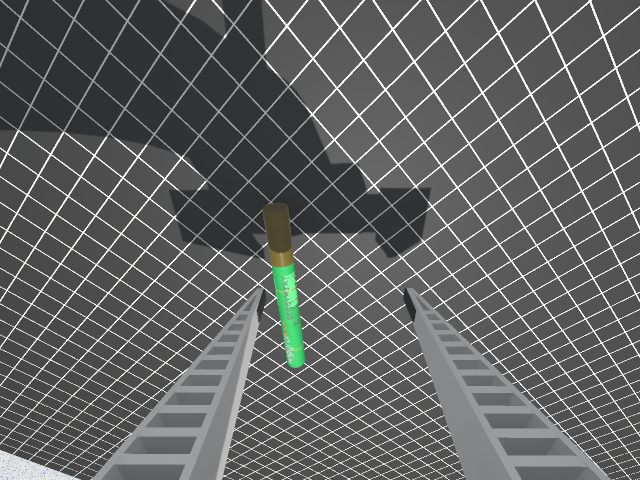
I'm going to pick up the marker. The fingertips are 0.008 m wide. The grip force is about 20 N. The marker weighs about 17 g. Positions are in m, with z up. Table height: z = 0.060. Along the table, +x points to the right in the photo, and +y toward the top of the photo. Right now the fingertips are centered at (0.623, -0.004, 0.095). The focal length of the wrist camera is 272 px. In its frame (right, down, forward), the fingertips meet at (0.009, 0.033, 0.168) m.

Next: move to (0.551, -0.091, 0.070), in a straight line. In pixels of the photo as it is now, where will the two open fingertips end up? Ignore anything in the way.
(196, 356) and (296, 356)

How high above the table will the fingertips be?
0.010 m

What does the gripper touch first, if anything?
The marker

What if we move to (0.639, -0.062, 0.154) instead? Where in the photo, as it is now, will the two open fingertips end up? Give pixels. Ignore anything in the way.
(285, 451) and (448, 452)
